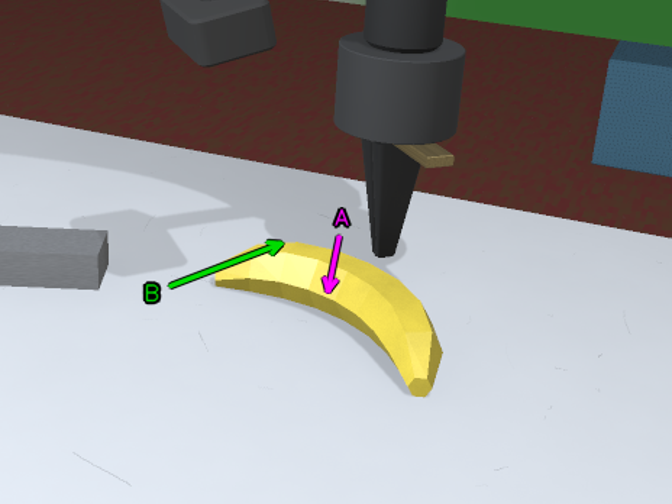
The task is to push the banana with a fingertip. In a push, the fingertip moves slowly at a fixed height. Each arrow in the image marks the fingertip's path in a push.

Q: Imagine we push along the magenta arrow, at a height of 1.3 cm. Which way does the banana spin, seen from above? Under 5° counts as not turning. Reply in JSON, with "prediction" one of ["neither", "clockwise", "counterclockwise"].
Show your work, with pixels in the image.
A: The push goes from [339, 237] to [328, 290].
In the image, it goes mostly down.
The center of mass is at [345, 298].
The push's line passes left of the center of mass.
Pushing down, left of the center of mass, turns it counterclockwise.
Answer: {"prediction": "counterclockwise"}
